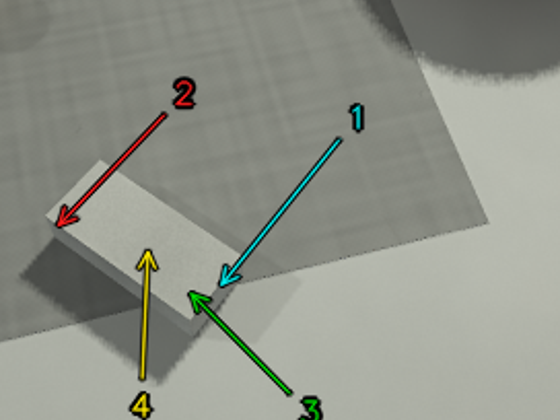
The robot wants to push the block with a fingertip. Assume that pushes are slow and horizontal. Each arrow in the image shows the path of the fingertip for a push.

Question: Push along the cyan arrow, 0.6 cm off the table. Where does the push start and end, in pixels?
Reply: From (338, 140) to (222, 284)

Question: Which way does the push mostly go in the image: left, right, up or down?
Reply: down

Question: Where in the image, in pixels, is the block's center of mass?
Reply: (145, 246)

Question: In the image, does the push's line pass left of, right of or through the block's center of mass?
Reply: Right of it

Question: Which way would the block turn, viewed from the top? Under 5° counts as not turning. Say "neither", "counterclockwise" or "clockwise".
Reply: clockwise
